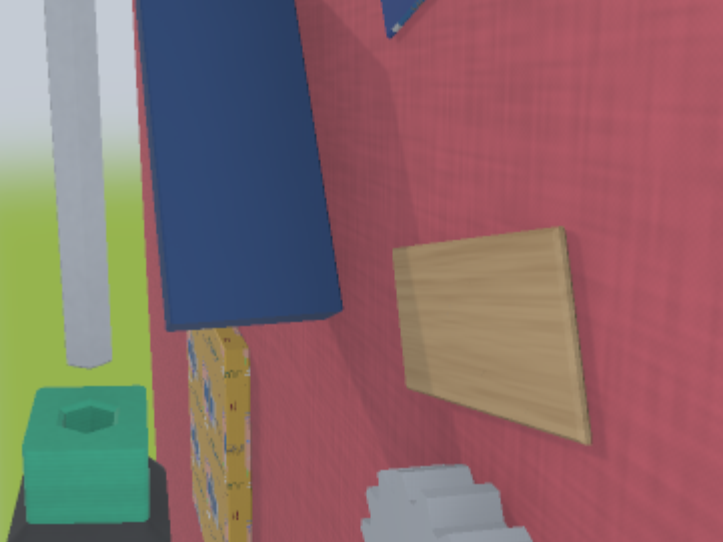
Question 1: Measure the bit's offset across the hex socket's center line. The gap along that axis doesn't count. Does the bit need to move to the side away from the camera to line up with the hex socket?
No
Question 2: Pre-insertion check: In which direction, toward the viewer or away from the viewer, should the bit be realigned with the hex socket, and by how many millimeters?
Toward the viewer, 2.7 mm
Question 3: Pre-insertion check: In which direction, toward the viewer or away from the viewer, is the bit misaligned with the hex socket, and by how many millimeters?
Away from the viewer, 2.7 mm
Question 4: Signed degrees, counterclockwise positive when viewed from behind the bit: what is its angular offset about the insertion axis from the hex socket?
+7
